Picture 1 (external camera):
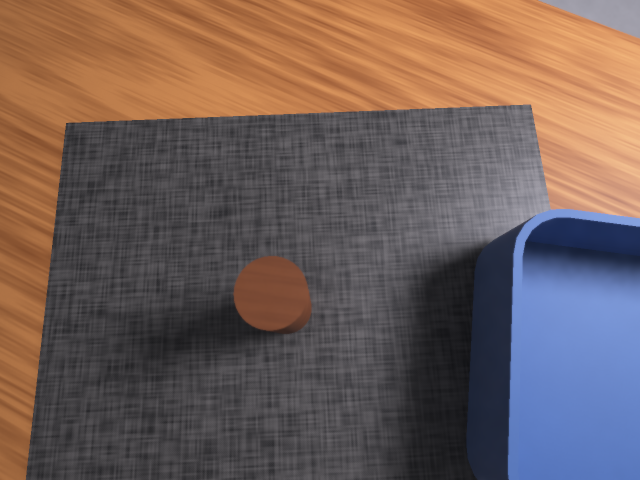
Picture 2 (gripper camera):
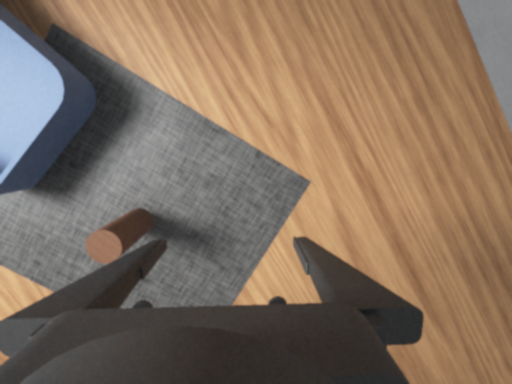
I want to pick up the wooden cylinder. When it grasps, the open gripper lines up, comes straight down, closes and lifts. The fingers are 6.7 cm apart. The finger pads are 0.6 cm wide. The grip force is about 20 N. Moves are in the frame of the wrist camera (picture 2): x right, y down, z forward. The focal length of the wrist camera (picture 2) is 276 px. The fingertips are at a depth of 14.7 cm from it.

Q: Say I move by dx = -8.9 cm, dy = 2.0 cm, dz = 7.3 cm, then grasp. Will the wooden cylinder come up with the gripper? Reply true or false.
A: false

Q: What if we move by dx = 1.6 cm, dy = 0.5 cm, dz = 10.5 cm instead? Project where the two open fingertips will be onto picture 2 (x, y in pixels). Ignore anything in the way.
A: (221, 228) and (295, 226)

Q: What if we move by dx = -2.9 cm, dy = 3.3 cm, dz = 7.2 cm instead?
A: (158, 268) and (243, 266)
